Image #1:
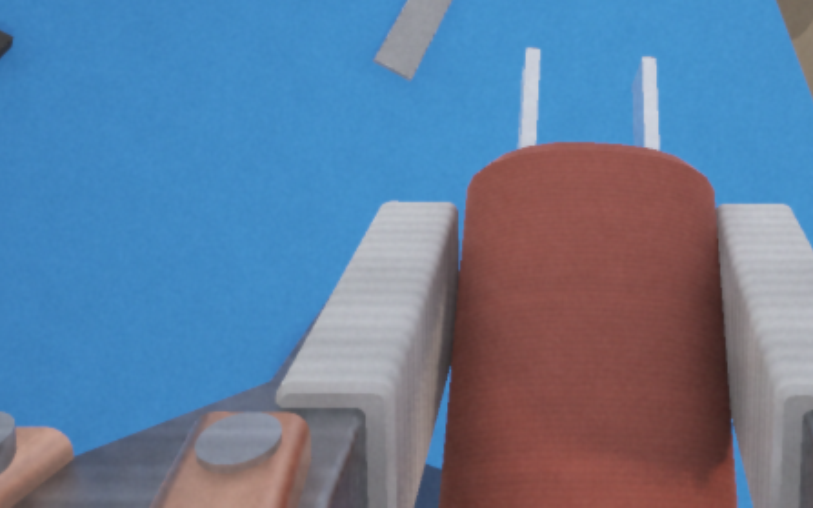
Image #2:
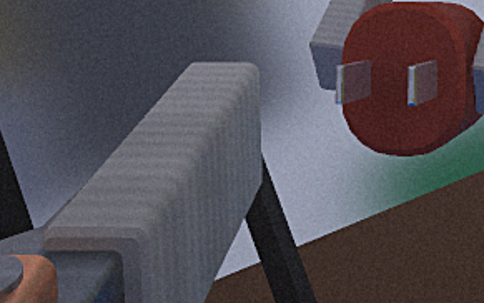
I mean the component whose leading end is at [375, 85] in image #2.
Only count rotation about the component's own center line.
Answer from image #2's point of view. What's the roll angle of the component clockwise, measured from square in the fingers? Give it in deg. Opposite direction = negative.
-8
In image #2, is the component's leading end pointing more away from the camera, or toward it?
toward
